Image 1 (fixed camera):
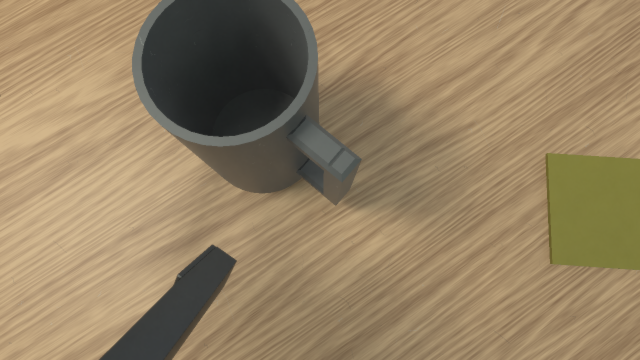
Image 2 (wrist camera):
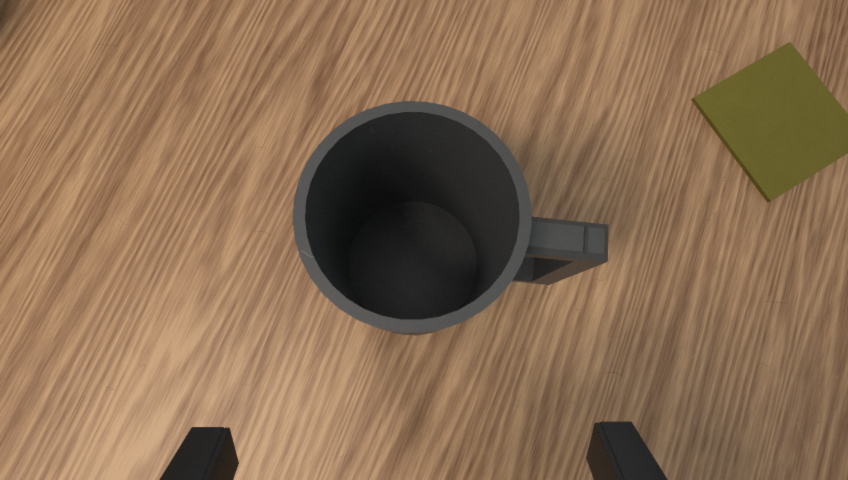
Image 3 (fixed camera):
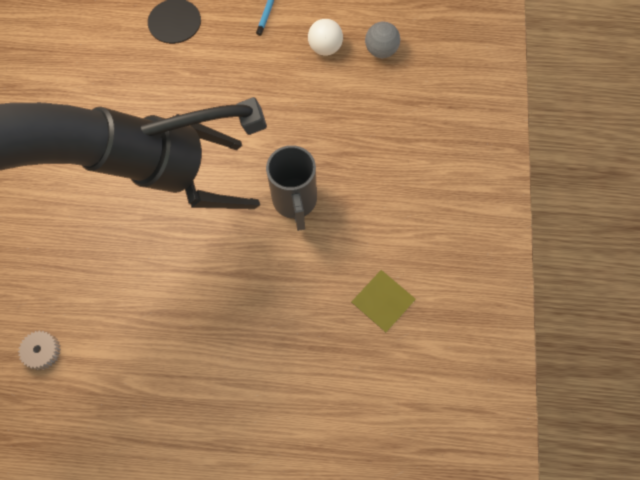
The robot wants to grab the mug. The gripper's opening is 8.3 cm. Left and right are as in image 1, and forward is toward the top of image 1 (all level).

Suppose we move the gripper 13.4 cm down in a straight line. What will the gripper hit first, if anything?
The table
